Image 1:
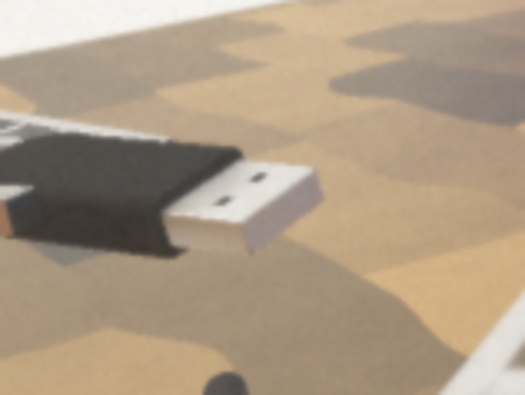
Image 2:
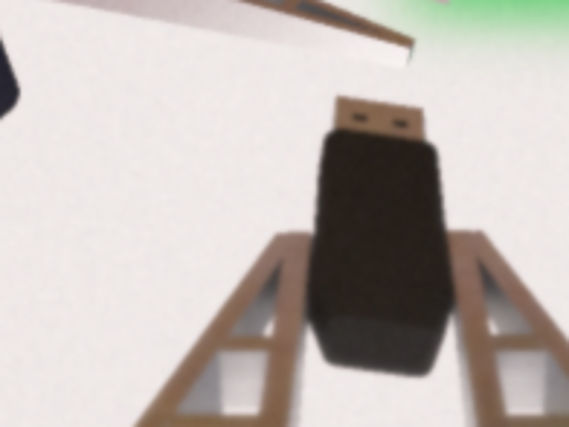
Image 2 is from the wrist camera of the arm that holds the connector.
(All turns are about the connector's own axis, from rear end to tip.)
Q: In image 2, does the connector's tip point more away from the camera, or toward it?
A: Away

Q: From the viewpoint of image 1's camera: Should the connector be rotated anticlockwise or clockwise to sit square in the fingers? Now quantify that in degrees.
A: Clockwise, 11°

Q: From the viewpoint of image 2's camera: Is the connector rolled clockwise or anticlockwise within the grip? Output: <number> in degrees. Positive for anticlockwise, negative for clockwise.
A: -11
